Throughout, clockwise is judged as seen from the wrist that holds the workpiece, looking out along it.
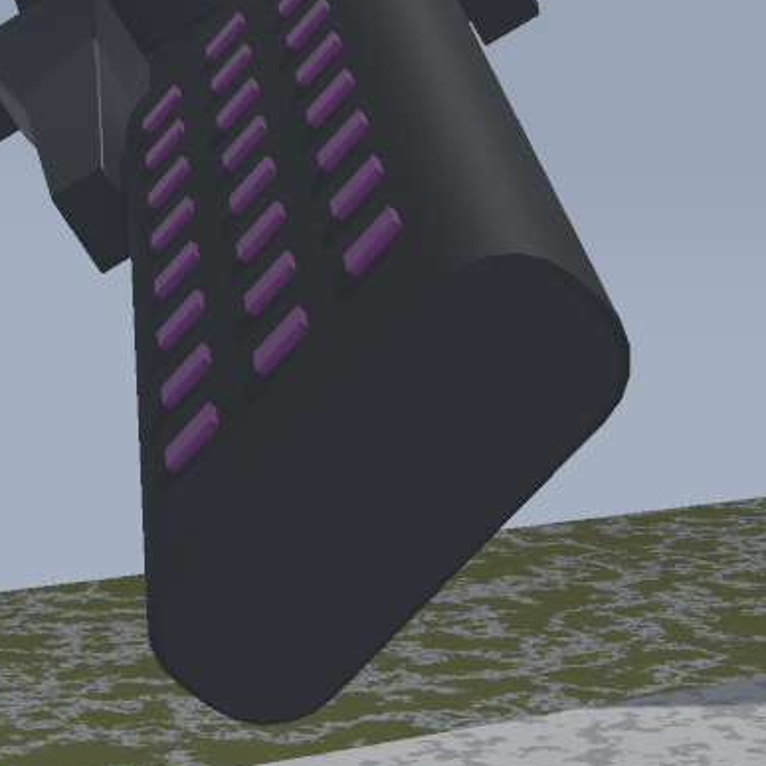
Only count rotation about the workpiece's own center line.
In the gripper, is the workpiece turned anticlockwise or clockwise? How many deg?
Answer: Clockwise, 17.9 degrees
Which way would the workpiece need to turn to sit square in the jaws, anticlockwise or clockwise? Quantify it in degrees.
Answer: Anticlockwise, 17.9 degrees
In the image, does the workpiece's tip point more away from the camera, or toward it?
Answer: Toward
